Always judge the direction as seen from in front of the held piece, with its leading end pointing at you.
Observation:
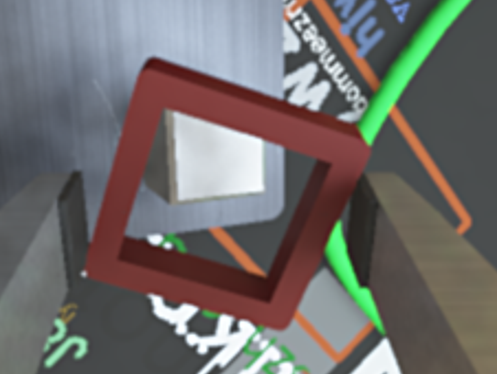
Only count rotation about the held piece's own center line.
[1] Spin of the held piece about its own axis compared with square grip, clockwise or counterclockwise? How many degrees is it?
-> 19 deg counterclockwise

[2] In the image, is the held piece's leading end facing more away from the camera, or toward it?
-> away
